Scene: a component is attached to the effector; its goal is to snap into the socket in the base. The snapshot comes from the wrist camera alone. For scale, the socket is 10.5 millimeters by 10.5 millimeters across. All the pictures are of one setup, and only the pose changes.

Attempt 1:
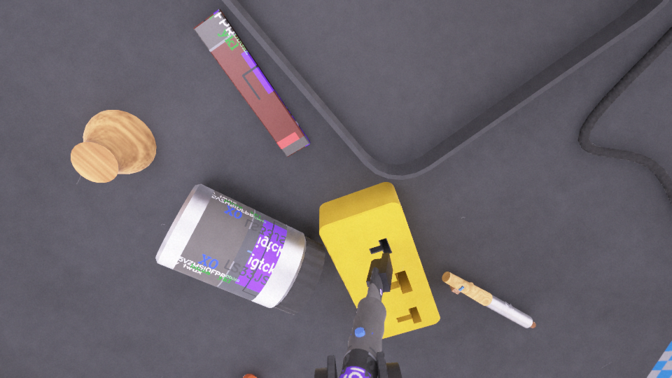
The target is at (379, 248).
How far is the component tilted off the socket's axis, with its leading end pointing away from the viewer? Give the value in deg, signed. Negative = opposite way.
+14
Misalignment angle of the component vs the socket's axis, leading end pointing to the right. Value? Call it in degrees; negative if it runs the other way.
+11
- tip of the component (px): (381, 260)

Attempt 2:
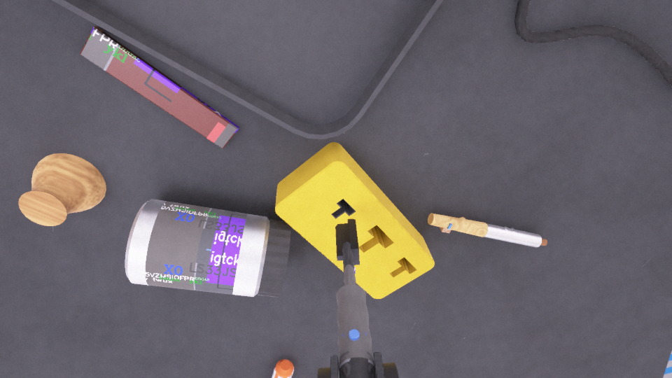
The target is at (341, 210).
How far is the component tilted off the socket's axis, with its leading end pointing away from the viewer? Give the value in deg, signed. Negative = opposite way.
-3
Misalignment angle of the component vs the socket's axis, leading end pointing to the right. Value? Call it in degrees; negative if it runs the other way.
+4
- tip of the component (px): (345, 225)

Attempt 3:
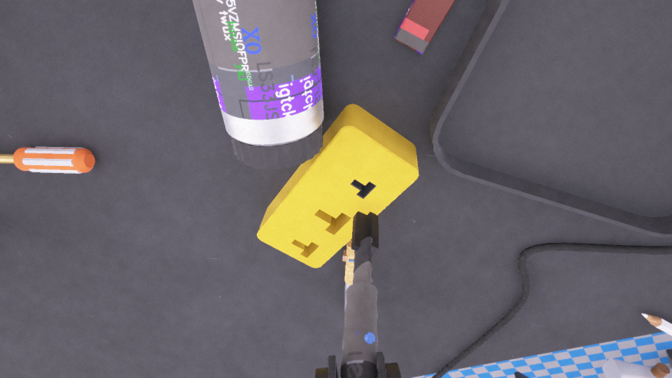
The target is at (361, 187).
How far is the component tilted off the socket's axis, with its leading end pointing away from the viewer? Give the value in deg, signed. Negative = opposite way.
-1
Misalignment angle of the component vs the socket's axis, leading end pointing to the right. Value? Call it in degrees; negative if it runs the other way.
-2
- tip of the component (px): (364, 215)

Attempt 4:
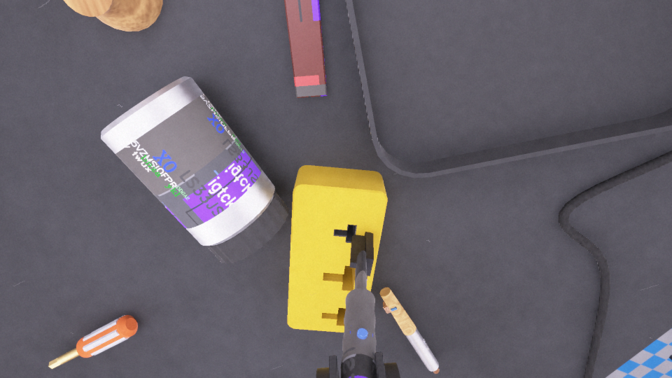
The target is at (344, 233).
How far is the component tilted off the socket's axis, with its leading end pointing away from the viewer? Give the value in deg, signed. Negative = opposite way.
-1
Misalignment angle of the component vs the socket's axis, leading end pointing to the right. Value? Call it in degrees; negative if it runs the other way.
+4
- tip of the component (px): (361, 237)

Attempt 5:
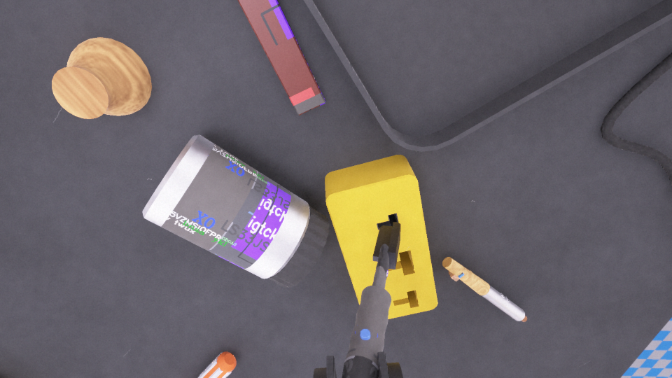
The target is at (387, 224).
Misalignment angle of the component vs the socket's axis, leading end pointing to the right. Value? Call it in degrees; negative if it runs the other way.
+18
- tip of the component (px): (390, 227)

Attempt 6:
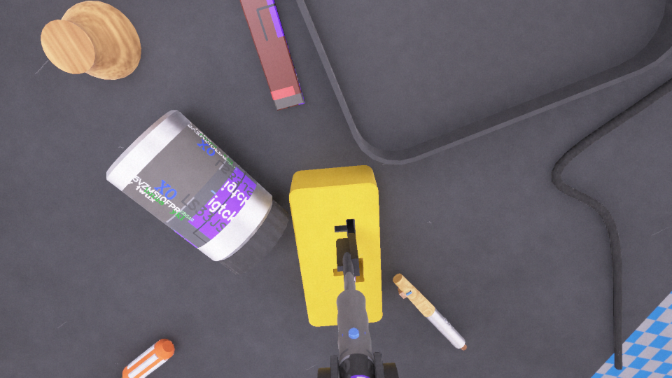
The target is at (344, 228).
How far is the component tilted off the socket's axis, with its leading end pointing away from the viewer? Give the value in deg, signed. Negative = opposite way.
0
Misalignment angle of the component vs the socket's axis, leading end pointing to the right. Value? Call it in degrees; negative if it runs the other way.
0
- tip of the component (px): (345, 239)

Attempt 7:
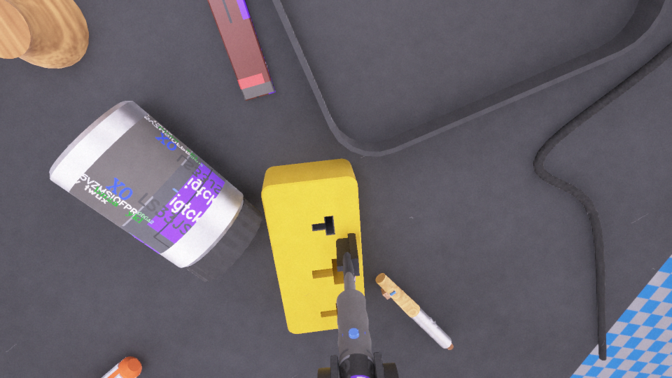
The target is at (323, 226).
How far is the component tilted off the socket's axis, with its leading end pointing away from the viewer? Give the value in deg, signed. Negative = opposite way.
0
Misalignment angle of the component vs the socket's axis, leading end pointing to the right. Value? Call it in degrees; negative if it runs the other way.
+4
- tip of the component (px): (345, 239)

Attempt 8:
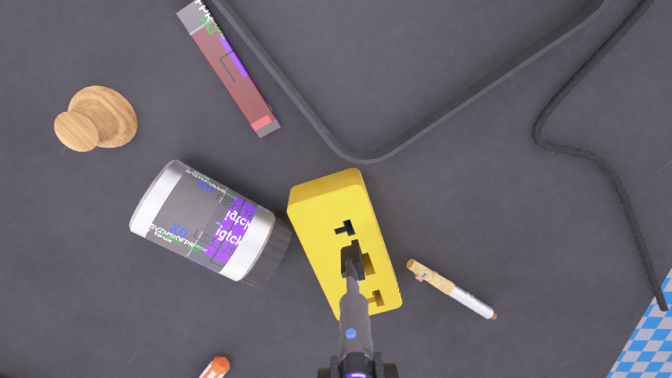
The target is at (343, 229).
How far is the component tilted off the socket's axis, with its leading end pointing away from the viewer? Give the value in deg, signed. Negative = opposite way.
+4
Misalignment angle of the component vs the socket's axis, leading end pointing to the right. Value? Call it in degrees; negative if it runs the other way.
+2
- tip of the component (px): (350, 247)
